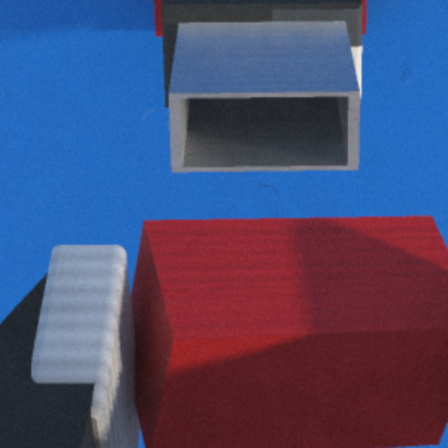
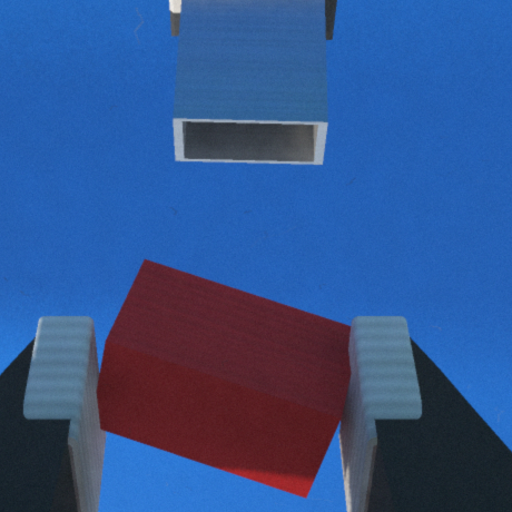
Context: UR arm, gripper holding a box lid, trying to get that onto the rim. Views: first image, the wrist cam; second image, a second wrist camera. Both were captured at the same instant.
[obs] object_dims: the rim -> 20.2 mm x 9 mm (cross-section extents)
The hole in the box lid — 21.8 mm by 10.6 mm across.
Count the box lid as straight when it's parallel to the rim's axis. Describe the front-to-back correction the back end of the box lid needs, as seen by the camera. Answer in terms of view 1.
Leaning toward the camera
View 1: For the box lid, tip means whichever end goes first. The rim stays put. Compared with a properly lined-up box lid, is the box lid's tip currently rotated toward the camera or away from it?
The tip is rotated 17.7° toward the camera.
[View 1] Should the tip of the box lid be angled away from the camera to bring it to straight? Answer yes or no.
yes
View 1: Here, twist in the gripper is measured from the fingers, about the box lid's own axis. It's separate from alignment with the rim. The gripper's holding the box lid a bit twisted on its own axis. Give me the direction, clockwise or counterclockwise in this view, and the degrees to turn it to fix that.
Counterclockwise, 11.6°
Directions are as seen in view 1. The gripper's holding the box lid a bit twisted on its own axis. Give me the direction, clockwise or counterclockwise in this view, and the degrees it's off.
Clockwise, 11.6°
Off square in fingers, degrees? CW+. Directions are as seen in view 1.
+11.6°
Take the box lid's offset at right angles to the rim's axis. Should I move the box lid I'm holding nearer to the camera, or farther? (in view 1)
I should move it nearer.
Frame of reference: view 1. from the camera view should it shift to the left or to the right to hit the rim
to the left
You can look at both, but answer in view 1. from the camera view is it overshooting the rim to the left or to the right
to the right
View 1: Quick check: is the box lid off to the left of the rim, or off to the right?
It's off to the right.
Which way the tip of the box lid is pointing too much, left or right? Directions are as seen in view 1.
It points too much to the left.
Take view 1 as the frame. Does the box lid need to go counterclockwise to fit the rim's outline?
Yes
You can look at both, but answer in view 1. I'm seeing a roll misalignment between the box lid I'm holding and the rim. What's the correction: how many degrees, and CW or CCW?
9.2° CCW
